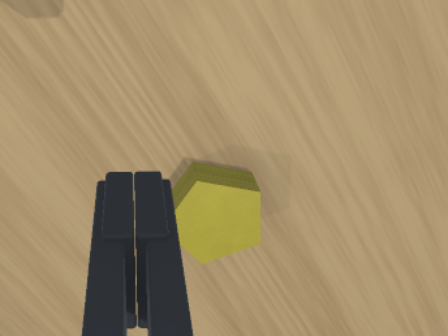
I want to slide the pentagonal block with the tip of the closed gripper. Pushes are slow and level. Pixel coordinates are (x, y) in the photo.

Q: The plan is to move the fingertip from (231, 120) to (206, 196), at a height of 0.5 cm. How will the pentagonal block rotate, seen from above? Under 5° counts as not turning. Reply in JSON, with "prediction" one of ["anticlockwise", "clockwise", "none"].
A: {"prediction": "anticlockwise"}
